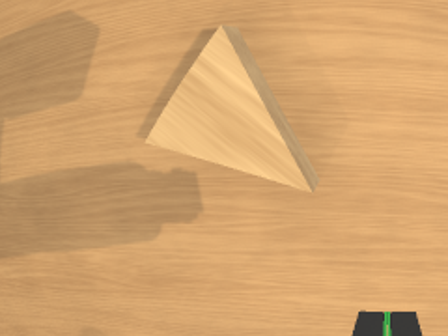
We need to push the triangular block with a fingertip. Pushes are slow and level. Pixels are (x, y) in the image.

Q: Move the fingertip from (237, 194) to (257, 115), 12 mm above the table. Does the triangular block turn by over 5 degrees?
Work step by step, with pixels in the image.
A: In the image, it goes mostly up.
The center of mass is at (230, 116).
The push's line passes right of the center of mass.
Pushing up, right of the center of mass, turns it counterclockwise.
Answer: Yes
